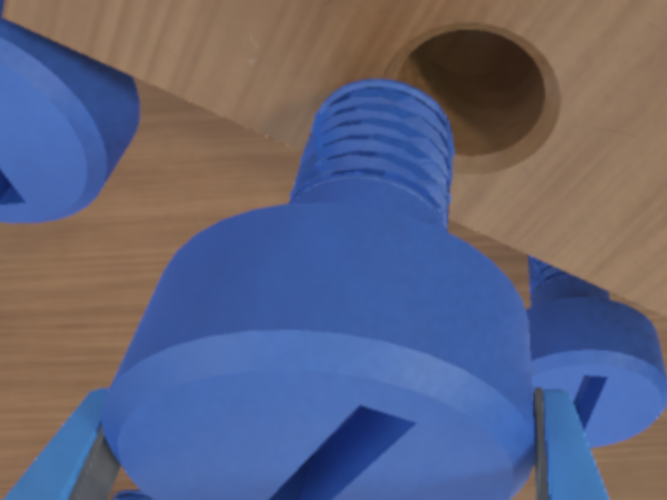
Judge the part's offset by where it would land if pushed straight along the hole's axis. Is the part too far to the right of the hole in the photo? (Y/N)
N
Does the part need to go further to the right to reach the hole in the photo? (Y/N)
Y
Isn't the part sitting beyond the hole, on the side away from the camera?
Yes
